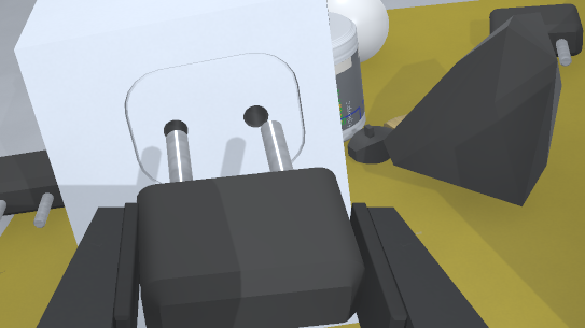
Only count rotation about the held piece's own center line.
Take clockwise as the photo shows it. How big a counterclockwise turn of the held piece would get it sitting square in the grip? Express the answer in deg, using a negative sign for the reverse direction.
-4
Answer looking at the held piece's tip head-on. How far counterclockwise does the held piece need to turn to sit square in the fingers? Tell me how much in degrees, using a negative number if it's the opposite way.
4
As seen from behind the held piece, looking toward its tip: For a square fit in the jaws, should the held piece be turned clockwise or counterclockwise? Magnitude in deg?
Clockwise, 4°
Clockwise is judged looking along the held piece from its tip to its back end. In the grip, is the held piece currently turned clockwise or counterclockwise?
Clockwise
